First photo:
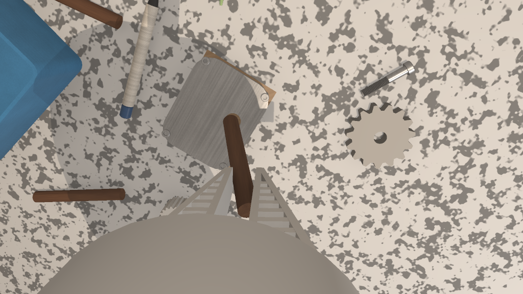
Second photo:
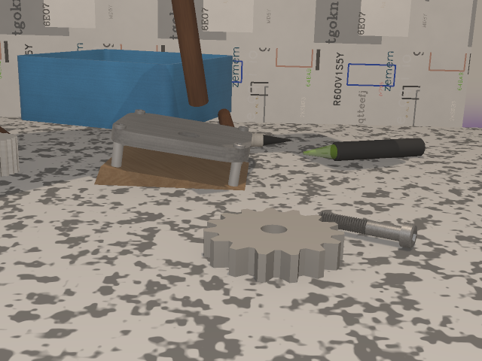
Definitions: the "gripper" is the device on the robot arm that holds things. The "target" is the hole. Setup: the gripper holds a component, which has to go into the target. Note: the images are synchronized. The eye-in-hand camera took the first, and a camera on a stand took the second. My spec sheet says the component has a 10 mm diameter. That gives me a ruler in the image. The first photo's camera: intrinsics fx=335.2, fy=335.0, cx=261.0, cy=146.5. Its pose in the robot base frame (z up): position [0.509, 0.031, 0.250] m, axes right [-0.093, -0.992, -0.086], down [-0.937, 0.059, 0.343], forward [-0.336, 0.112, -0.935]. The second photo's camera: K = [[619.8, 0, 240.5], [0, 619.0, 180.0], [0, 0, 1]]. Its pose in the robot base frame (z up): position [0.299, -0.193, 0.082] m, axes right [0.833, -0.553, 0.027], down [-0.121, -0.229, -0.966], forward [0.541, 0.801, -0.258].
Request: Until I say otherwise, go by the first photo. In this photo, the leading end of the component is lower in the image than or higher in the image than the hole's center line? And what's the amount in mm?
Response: 2.7 mm higher
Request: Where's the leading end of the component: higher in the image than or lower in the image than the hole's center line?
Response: higher
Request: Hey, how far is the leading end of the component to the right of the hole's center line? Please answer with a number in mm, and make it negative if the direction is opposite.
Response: 0.4
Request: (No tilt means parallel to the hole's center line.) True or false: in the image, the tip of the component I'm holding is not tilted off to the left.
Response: False
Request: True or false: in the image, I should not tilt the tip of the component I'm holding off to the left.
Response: True
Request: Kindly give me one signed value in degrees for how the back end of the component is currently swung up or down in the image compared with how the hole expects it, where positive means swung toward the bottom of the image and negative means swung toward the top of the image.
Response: +22.4°
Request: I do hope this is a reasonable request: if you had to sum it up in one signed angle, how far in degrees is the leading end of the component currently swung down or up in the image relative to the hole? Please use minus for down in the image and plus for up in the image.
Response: +22.4°
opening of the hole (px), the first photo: [232, 121]
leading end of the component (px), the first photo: [230, 121]
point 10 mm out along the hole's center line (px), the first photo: [231, 123]
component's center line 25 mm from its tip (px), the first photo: [234, 143]
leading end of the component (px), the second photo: [198, 101]
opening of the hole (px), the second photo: [188, 134]
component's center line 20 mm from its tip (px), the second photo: [192, 65]
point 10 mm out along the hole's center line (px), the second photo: [191, 115]
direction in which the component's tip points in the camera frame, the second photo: [0.10, 0.80, 0.59]
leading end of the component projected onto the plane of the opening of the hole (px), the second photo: [194, 135]
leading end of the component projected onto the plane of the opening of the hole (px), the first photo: [233, 117]
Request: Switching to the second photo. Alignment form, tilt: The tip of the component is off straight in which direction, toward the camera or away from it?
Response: The tip is off straight by 20.6° away from the camera.
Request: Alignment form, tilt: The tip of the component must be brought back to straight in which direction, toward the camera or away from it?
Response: The tip must be brought back 20.6° toward the camera.
